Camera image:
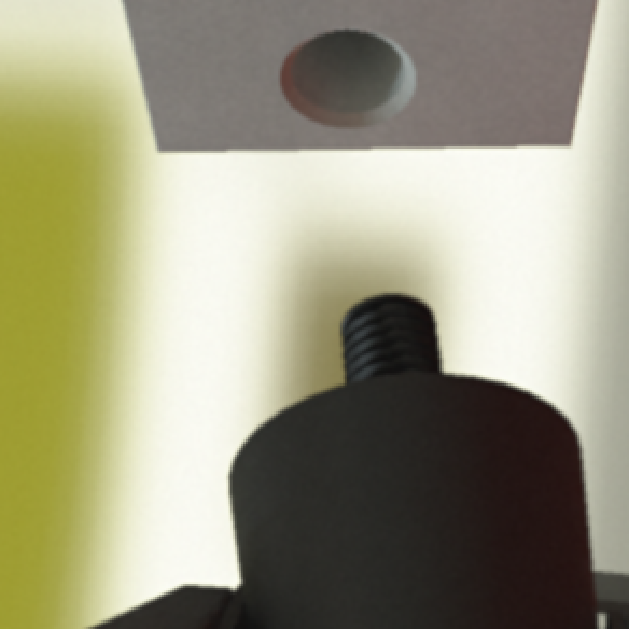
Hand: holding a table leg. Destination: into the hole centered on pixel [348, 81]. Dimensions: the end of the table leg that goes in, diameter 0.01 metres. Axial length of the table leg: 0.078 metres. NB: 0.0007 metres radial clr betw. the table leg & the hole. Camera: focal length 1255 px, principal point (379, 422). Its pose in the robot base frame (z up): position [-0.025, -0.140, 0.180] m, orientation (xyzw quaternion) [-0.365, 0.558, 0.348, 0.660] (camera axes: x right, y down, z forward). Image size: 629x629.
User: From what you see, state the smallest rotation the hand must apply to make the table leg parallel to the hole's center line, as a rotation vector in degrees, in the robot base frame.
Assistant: [1, 4, -5]
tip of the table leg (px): (387, 322)
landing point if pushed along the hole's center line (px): (385, 170)
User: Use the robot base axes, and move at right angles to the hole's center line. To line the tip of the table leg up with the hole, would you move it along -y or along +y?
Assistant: -y
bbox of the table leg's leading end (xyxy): [341, 291, 434, 351]
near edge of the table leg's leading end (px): (387, 291)
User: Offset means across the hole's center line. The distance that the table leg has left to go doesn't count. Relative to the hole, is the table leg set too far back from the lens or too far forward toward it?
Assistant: Too far back from the lens, 13.3 mm.
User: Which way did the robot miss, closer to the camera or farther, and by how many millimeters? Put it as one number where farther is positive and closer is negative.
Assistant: +13.3 mm
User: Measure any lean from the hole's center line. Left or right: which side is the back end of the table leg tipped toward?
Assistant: Right
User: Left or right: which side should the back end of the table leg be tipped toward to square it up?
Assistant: Left
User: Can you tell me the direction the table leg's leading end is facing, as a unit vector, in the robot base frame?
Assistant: [0.97, 0.09, 0.22]
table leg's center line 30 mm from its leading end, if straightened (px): (393, 600)
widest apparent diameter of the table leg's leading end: 94 px
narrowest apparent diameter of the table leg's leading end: 59 px
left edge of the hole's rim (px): (290, 81)
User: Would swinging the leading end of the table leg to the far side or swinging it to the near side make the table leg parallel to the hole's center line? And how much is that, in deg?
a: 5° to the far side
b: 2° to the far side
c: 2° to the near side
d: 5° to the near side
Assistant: d
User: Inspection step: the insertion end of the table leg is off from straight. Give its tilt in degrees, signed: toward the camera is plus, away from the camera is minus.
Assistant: -5°
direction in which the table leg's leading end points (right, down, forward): [-0.08, -0.82, 0.57]
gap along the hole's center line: 20.0 mm
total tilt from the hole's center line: 7°
